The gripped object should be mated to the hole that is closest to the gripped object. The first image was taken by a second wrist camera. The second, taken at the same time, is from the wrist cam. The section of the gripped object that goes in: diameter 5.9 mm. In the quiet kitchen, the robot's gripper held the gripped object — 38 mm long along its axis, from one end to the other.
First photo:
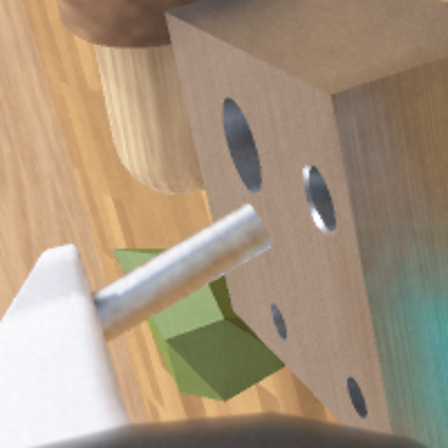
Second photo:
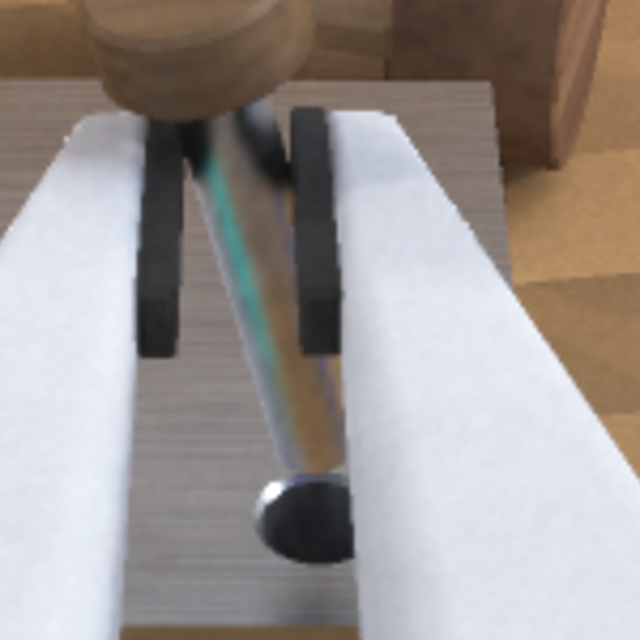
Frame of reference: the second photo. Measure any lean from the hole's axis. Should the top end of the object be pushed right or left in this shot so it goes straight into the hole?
Right.
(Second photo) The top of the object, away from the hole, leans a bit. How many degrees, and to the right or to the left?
13° to the left
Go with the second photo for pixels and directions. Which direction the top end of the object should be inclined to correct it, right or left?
It should be inclined to the right.
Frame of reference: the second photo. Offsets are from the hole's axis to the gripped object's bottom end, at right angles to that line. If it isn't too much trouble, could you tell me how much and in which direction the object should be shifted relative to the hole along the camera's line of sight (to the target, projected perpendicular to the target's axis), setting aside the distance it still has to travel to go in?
1.2 mm away from the camera
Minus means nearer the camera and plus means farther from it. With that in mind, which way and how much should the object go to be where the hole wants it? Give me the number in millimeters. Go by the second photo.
+1.2 mm
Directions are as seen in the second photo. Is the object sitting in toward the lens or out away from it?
in
